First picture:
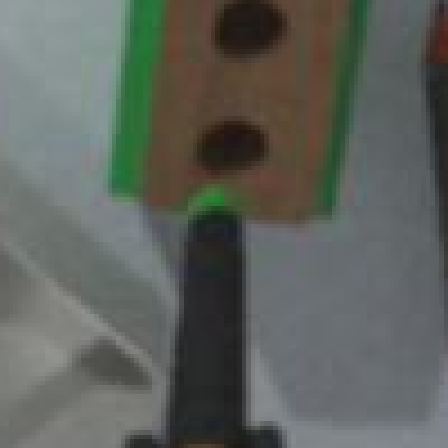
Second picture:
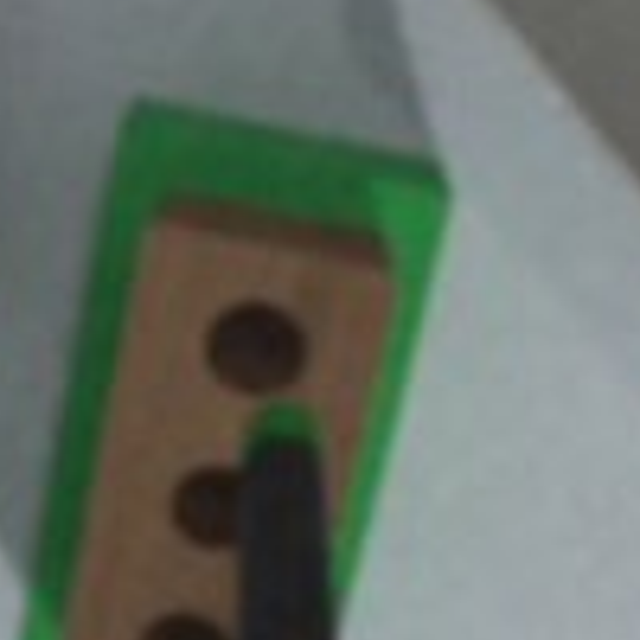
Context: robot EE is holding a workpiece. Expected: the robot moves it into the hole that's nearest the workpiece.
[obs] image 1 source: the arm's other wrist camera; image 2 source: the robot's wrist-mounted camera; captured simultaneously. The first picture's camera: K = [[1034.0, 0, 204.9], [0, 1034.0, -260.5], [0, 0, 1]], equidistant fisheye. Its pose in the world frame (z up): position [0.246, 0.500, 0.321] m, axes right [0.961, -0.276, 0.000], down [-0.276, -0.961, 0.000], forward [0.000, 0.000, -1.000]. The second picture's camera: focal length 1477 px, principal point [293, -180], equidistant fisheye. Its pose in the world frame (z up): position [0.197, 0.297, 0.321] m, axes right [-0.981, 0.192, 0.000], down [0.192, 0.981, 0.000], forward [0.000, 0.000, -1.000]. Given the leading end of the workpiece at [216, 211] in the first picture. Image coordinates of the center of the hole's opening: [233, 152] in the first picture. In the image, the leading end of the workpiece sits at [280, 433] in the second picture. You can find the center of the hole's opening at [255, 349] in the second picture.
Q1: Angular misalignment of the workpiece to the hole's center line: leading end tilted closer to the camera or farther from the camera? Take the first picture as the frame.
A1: farther

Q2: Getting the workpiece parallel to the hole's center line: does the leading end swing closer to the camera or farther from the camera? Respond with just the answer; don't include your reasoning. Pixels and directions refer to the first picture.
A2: closer

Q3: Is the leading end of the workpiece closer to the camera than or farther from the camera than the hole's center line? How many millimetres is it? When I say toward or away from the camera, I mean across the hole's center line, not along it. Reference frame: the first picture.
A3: closer, 0.6 mm

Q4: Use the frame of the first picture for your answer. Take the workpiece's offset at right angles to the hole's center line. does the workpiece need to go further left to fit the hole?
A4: no

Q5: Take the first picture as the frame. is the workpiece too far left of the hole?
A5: yes
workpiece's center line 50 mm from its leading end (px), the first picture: [212, 311]
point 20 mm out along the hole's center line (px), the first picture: [235, 182]
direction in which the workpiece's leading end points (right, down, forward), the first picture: [0.02, 0.05, 1.00]
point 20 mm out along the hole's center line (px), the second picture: [253, 389]
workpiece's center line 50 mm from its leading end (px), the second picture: [285, 598]
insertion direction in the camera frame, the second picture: [0.00, 0.00, 1.00]
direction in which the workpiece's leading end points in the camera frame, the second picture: [-0.02, -0.05, 1.00]

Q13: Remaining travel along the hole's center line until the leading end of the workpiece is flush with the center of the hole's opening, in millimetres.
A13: Can't tell exactly from this far: about 27 to 56 mm. A closer look would help.
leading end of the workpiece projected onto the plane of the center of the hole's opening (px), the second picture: [282, 353]
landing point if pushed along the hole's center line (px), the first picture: [214, 151]
